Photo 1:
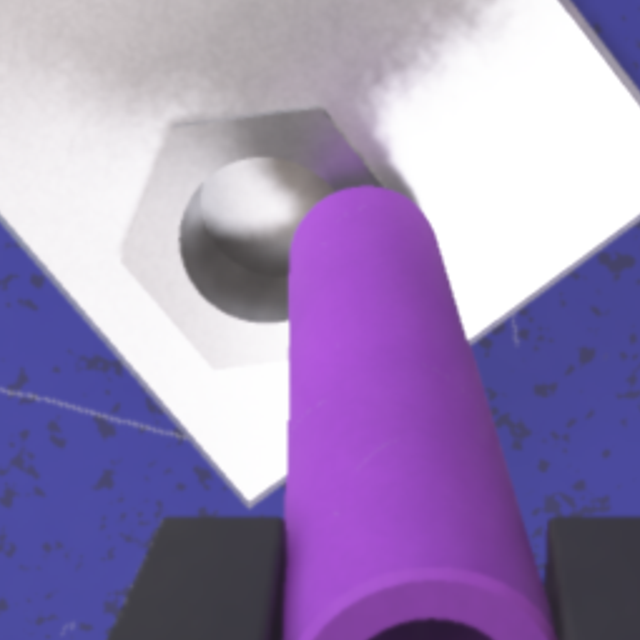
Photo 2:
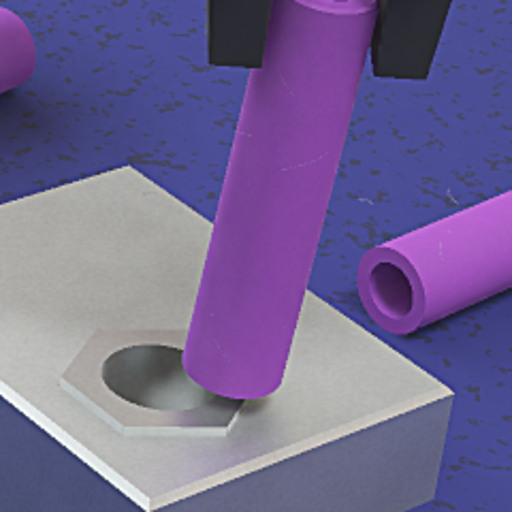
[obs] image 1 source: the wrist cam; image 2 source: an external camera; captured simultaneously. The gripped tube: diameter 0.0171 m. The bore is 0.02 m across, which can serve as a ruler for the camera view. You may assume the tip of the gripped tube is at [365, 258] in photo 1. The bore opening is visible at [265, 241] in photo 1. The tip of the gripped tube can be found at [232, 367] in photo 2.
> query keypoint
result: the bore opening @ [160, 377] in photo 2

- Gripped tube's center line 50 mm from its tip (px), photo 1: [397, 485]
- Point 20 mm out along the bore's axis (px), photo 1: [247, 297]
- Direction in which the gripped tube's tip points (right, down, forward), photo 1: [-0.09, -0.23, 0.97]
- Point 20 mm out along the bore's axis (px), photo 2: [174, 275]
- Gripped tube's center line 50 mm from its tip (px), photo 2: [295, 116]
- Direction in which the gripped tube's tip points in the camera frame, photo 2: [-0.17, 0.83, 0.53]
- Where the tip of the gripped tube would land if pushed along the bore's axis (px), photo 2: [229, 385]
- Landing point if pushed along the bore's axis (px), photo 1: [366, 249]

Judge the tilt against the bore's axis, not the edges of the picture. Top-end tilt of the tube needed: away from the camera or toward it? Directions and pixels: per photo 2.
The top end needs tilting 3° away from the camera.

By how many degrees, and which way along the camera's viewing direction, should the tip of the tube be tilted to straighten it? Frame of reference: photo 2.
3° toward the camera

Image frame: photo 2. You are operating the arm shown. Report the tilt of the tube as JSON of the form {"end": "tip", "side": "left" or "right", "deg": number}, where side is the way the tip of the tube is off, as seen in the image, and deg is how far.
{"end": "tip", "side": "left", "deg": 4}
